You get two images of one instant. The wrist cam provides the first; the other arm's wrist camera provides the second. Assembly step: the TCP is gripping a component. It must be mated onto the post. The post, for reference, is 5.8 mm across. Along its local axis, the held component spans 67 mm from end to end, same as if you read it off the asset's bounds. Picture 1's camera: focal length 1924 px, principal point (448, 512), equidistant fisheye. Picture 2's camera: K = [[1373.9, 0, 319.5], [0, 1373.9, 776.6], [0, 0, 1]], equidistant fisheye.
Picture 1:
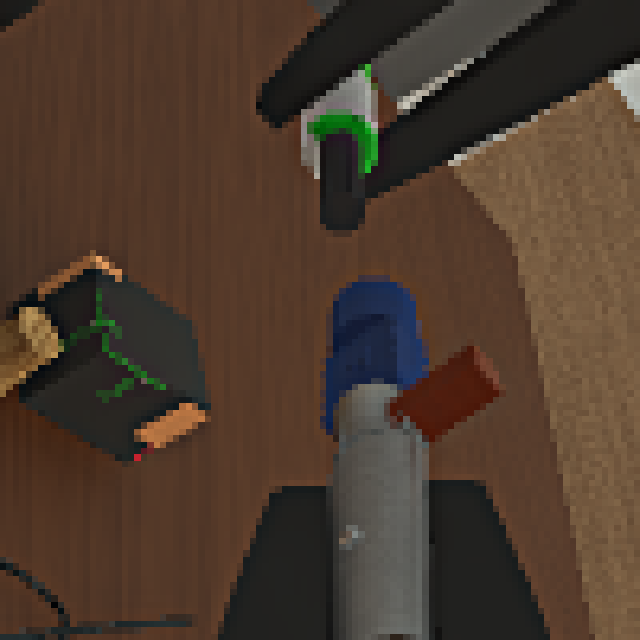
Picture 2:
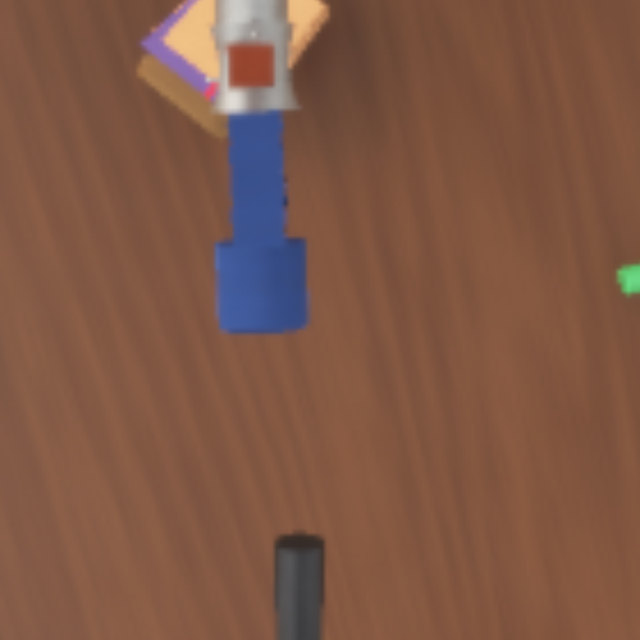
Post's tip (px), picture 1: (341, 213)
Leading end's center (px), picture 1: (373, 314)
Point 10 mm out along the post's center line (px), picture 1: (342, 242)
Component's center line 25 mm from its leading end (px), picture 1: (376, 424)
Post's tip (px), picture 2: (299, 542)
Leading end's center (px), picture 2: (263, 326)
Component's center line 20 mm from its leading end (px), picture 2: (256, 148)
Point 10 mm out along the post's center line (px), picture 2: (299, 462)
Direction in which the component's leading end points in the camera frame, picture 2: [0.03, 0.88, 0.48]
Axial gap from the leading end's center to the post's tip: 26 mm
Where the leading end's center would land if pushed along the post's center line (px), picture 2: (265, 545)
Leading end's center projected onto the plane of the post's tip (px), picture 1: (368, 231)
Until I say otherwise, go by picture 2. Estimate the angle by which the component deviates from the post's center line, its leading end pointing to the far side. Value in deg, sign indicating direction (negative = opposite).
-3
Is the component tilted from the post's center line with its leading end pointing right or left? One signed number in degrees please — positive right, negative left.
2
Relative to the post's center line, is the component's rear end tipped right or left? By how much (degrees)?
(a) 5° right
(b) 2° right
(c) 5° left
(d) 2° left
d
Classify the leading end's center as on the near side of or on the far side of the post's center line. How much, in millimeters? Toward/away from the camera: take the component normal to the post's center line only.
1 mm to the near side
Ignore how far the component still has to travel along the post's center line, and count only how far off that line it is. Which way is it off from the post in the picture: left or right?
Left
